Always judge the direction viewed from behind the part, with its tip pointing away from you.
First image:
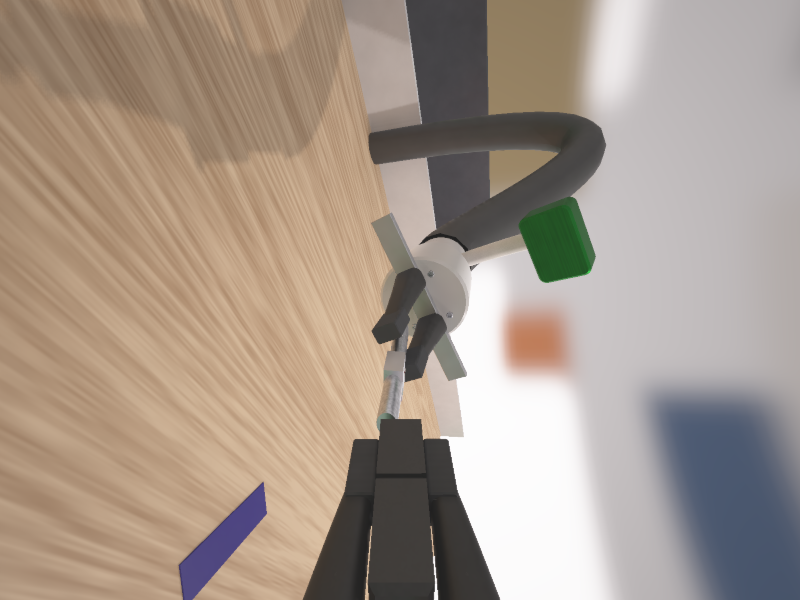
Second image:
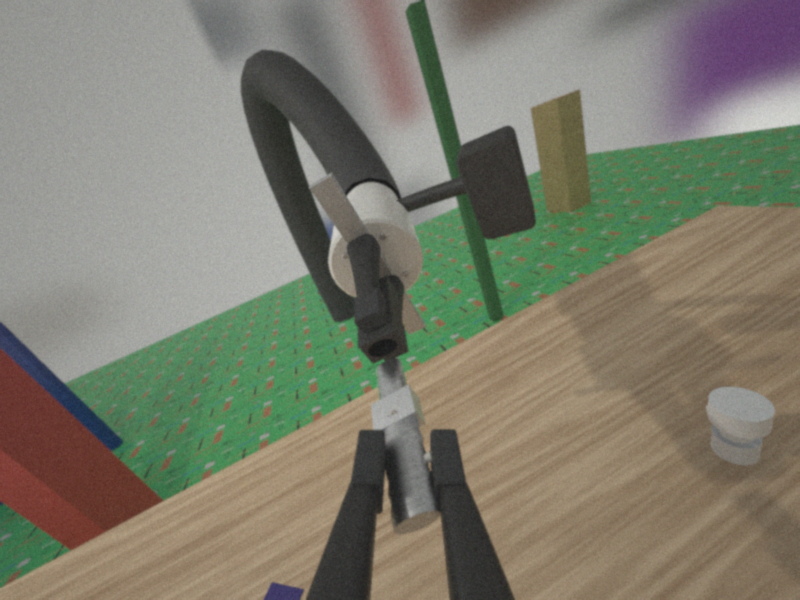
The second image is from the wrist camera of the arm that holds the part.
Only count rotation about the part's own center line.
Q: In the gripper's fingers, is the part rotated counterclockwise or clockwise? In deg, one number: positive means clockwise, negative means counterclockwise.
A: -28.5
